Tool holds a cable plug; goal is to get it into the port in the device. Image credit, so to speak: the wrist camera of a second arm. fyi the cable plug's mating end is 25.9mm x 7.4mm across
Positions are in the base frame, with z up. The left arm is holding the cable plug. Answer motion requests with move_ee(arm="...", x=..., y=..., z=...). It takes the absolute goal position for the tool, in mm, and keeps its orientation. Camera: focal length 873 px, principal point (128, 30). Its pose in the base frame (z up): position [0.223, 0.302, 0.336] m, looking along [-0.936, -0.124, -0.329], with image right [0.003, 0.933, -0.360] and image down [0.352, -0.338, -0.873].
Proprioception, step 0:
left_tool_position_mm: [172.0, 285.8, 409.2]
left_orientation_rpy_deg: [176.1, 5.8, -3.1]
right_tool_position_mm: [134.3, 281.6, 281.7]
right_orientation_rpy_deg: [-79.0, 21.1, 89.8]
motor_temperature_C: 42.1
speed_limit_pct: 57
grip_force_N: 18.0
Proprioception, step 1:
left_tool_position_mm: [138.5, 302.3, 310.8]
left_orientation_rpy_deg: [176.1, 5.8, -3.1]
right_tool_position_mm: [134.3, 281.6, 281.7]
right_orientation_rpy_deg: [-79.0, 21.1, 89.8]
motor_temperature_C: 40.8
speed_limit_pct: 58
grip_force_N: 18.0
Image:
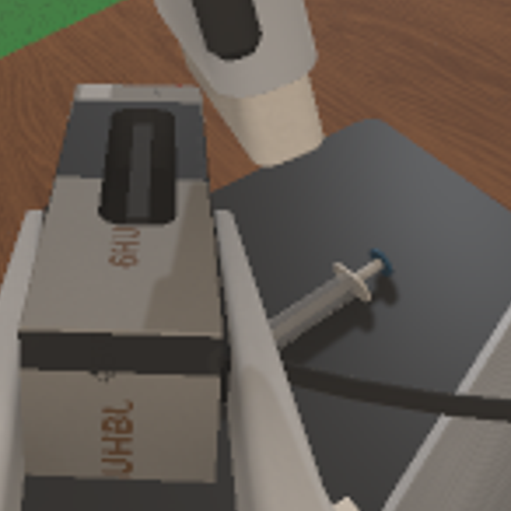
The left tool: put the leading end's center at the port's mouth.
move_ee(arm="left", x=137.5, y=288.5, z=307.5)
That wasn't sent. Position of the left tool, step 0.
[172.0, 285.8, 409.2]
